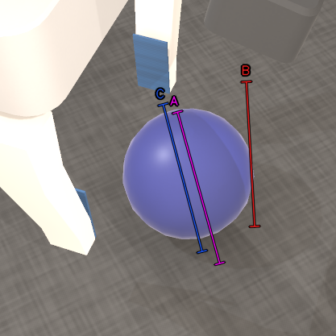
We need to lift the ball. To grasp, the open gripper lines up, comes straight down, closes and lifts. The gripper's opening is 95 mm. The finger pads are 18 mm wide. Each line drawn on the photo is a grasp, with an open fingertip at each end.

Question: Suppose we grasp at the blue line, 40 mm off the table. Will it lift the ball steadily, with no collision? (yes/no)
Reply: yes
